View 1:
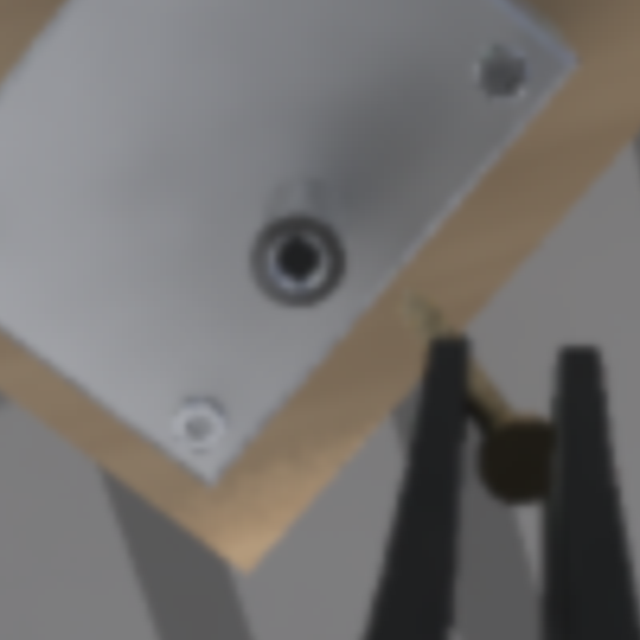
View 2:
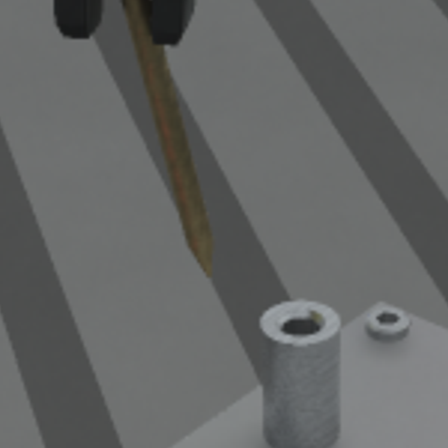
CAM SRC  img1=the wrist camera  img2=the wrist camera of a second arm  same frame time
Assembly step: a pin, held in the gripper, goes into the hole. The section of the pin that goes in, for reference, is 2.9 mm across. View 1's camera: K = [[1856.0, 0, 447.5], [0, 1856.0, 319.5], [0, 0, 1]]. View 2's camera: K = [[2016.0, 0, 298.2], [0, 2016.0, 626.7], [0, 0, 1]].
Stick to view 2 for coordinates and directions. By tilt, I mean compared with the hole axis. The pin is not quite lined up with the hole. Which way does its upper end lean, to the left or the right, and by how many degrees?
To the left, 10.7°
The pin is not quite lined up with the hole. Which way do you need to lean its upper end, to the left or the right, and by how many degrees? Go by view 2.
To the right, 10.7°
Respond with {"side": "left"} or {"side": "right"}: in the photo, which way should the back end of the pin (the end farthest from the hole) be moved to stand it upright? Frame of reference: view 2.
{"side": "right"}
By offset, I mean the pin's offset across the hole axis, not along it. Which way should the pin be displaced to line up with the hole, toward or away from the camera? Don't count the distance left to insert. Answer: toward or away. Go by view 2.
toward
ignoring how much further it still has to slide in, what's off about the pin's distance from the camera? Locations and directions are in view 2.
it's too far
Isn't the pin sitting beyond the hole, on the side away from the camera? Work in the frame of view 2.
Yes
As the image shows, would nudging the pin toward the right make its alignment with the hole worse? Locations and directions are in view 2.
No
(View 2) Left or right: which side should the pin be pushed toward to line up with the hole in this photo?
right
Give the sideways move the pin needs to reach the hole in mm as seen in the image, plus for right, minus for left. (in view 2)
+10 mm
